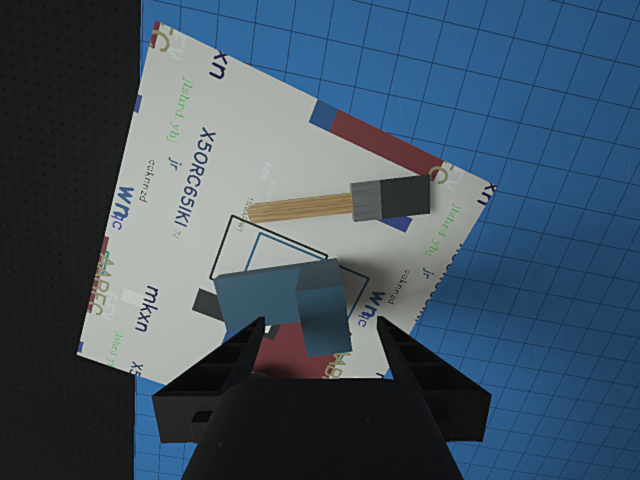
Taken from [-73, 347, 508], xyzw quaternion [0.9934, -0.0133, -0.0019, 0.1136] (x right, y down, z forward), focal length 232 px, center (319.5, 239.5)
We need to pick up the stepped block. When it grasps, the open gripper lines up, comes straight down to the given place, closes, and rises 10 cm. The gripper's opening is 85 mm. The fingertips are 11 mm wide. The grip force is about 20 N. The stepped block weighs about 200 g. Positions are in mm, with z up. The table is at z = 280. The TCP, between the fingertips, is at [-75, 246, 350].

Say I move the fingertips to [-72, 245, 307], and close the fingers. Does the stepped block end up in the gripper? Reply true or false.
true
